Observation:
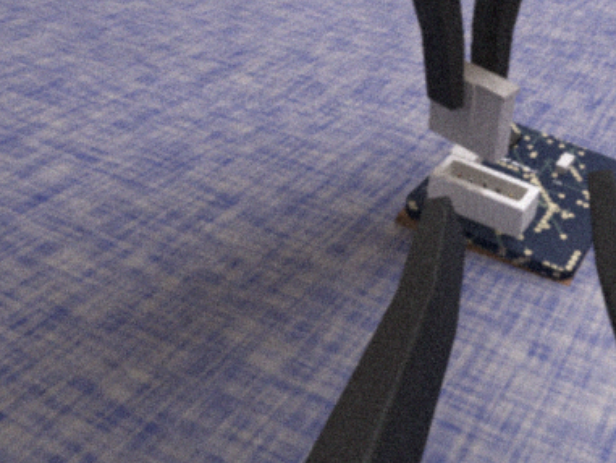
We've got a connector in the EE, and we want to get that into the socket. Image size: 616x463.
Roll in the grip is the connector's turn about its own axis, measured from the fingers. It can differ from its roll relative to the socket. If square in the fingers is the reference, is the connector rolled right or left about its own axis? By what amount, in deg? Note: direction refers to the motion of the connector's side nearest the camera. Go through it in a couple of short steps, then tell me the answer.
Across its leading end, its midline runs from (434, 123) to (501, 159)
Square in the fingers, that would run from (443, 119) to (493, 164)
So it's rolled about 15° right
Answer: 15 deg right

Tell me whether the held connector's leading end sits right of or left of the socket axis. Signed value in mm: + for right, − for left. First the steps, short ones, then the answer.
Leading end at (467, 141), socket at (485, 180)
Gap along the axis ≈ 10.5 mm
Pushed straight in, it lands at (462, 171)
Its miss has a component of 23.8 px left
Scale that way ≈ 3.48 px/mm
Offset = 23.8 / 3.48 = 6.8 mm
Answer: -6.8

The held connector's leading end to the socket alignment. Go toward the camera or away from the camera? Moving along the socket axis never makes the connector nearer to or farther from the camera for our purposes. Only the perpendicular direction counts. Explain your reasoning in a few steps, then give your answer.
Leading end at (467, 141), socket at (485, 180)
Gap along the axis ≈ 10.5 mm
Pushed straight in, it lands at (462, 171)
Its miss has a component of 5.1 px away from the camera
Scale that way ≈ 2.03 px/mm
Offset = 5.1 / 2.03 = 2.5 mm
Answer: toward

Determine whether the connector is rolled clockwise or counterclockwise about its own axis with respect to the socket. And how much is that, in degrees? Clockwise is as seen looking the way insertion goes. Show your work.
Across its leading end, its midline runs from (434, 123) to (501, 159)
Matched to the socket, that would run from (430, 127) to (505, 156)
So it's rolled about 10° clockwise
Answer: 10 deg clockwise

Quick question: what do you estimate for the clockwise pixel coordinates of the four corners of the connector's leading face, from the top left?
(427, 128), (442, 119), (508, 154), (493, 165)

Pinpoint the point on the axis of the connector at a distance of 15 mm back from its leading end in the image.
(471, 97)

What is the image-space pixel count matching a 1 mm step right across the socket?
3.5

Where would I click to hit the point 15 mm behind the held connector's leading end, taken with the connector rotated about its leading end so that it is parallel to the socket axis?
(473, 95)
